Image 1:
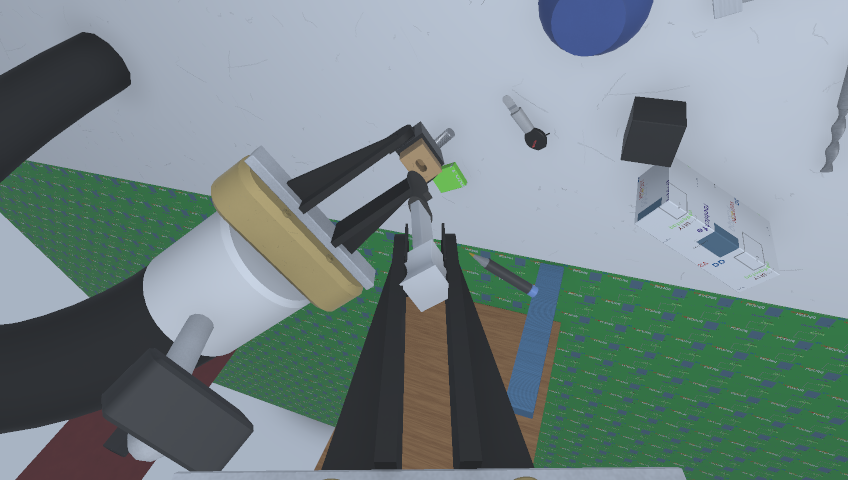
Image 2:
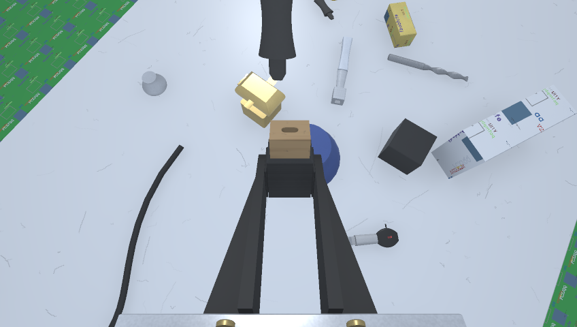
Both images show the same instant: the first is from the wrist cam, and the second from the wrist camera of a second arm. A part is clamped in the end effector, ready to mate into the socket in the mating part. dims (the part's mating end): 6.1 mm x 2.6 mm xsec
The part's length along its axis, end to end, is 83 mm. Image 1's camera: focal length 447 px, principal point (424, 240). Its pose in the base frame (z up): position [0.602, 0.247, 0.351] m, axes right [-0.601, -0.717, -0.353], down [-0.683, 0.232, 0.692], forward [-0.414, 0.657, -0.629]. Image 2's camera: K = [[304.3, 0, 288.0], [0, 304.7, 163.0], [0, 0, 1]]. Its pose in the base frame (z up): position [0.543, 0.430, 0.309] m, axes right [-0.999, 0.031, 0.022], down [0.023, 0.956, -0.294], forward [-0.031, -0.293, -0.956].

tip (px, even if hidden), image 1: (417, 175)
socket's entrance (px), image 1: (421, 165)
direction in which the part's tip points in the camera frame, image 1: [-0.05, -0.49, 0.87]
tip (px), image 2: (277, 79)
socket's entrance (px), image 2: (289, 129)
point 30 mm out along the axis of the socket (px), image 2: (290, 60)
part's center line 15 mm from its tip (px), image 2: (277, 37)
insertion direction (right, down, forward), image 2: [0.00, 0.73, 0.69]
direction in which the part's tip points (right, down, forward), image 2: [-0.01, 0.73, 0.69]
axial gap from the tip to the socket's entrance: 22.8 mm
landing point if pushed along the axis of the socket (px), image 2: (279, 129)
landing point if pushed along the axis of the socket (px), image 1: (415, 158)
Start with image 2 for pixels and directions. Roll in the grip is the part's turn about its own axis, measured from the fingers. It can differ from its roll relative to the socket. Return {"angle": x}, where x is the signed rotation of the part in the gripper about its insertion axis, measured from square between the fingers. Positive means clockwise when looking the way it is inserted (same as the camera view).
{"angle": -31}
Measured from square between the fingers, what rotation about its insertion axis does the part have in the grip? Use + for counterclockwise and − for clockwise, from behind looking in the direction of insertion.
31°
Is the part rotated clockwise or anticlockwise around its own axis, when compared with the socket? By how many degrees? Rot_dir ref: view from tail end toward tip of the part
4° clockwise
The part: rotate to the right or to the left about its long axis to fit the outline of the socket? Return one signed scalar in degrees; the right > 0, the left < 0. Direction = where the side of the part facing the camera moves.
+4
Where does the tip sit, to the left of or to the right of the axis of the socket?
left
